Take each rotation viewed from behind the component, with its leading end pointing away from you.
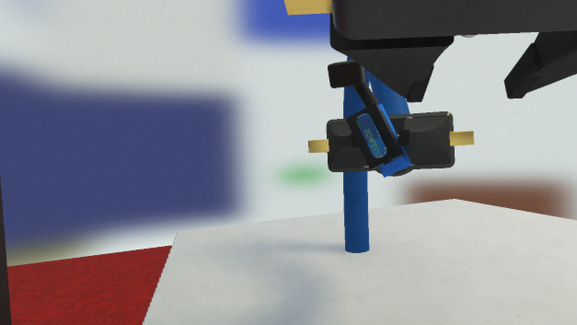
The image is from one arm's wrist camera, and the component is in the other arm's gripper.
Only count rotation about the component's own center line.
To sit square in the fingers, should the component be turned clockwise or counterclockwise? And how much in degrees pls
Counterclockwise, 24 deg
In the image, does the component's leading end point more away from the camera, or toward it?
Toward
